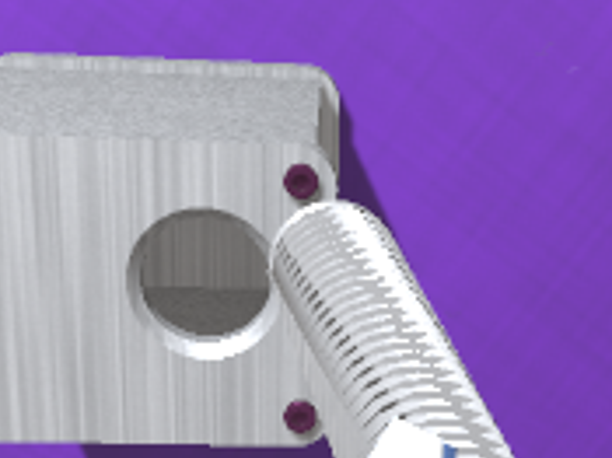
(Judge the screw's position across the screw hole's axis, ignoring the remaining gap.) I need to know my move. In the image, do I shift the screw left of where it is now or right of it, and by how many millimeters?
Left of it, 18.5 mm
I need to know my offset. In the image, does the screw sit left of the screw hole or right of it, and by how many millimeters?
Right of it, 18.5 mm
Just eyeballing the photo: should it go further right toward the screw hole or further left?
It should go further left.
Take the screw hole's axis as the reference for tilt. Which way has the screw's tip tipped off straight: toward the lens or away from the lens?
Toward the lens, by 4°.
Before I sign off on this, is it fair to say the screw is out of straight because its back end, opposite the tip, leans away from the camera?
Yes
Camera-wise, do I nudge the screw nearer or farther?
farther
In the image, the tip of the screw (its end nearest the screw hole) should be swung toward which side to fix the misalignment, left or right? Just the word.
right
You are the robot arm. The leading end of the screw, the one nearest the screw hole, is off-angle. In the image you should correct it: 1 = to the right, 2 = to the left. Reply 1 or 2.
1
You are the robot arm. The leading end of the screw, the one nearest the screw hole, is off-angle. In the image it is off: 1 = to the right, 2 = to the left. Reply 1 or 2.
2
